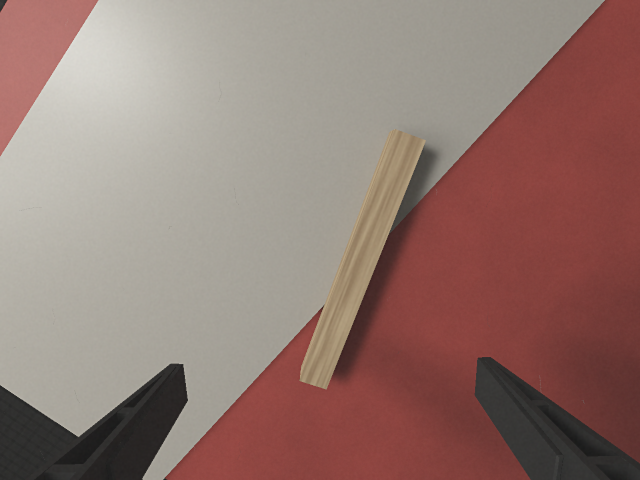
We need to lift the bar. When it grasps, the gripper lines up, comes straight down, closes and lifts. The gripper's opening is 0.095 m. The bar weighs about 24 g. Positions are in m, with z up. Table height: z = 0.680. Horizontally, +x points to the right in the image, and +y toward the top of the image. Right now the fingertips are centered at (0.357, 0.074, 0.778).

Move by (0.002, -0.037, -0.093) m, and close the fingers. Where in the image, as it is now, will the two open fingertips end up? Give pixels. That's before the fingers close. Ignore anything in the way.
(254, 341) and (407, 338)

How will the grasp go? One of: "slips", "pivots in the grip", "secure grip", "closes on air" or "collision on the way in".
secure grip

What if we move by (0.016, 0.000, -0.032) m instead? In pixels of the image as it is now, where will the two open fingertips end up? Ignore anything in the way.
(253, 335) and (478, 330)

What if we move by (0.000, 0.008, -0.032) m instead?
(215, 317) and (443, 312)

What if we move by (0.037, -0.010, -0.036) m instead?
(303, 352) and (521, 347)

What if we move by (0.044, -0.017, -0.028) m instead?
(320, 378) and (548, 373)
